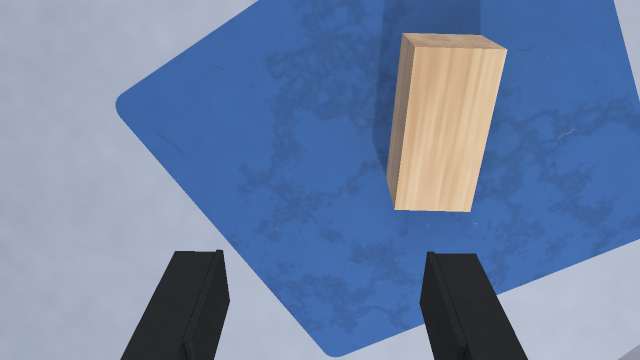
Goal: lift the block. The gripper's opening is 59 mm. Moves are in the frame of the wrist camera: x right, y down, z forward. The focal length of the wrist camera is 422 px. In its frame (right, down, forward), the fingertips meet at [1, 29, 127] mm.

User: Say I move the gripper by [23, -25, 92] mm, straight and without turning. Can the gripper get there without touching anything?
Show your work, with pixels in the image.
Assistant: Path of the gripper's tip: [324, 276] to [367, 188]
Height above the table: 157 mm to 64 mm
Nothing is in the way.
Answer: Yes.

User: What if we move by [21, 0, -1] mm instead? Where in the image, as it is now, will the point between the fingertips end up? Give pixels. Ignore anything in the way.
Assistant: [394, 277]

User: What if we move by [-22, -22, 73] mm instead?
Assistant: [276, 194]
